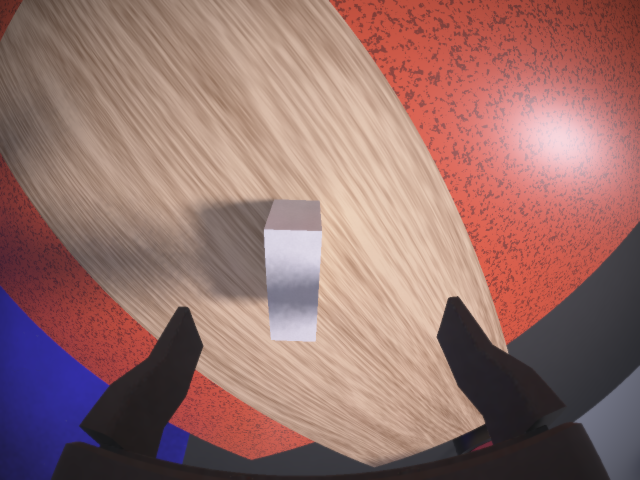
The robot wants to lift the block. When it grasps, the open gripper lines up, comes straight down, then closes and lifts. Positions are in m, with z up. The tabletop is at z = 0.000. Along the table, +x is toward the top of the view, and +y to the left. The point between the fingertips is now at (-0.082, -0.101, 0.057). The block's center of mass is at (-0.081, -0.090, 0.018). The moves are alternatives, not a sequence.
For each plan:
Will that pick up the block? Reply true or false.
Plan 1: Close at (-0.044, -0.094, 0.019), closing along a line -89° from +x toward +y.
true
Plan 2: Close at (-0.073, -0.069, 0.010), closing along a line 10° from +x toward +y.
false
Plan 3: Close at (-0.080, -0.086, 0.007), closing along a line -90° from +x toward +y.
true
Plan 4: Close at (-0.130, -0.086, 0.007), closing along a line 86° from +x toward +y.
false
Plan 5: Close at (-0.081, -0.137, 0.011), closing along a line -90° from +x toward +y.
false
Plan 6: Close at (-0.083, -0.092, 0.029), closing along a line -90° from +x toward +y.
true
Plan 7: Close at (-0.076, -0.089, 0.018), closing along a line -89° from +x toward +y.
true
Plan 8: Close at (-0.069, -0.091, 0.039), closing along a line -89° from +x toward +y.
false
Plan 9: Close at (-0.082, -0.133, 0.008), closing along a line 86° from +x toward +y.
false
